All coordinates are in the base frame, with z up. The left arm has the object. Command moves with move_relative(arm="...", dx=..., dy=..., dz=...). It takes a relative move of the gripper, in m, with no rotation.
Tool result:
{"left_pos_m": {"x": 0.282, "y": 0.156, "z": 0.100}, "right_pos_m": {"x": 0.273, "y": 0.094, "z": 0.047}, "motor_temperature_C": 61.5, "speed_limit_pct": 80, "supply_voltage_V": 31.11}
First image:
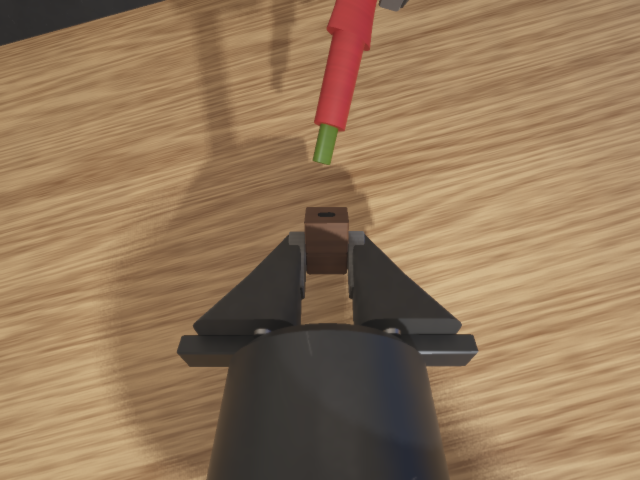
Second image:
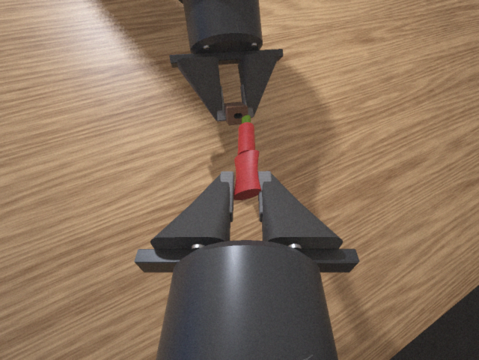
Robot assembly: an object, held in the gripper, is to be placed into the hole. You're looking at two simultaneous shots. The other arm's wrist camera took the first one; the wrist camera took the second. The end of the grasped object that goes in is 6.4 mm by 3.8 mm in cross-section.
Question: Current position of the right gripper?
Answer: {"x": 0.273, "y": 0.094, "z": 0.047}

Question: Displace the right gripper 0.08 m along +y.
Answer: move_relative(arm="right", dx=0.000, dy=0.080, dz=0.000)
